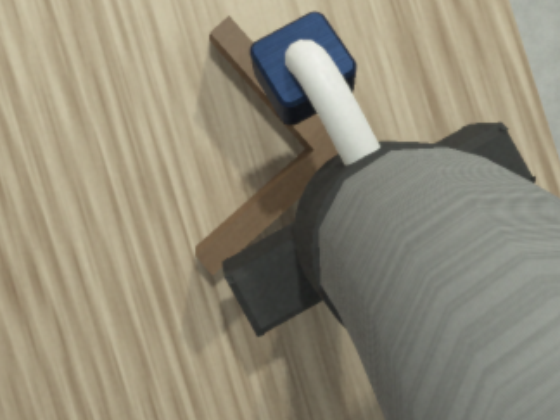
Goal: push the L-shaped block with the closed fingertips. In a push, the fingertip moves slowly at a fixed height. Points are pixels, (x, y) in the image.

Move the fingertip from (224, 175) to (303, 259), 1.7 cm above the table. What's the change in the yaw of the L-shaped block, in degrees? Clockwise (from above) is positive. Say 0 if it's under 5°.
-30
